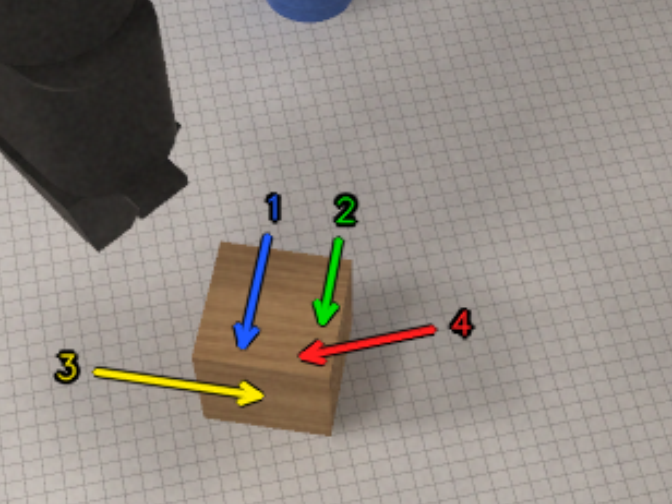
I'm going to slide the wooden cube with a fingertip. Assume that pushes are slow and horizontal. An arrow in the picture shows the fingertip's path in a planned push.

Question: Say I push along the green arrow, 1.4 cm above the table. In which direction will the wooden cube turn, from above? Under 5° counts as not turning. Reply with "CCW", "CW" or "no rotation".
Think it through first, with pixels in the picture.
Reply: The push goes from (338, 240) to (322, 321).
In the picture, it goes mostly down.
The center of mass is at (276, 340). Projected to the push's height, it's at (278, 356).
The push's line passes right of the center of mass.
Pushing down, right of the center of mass, turns it clockwise.
Answer: CW
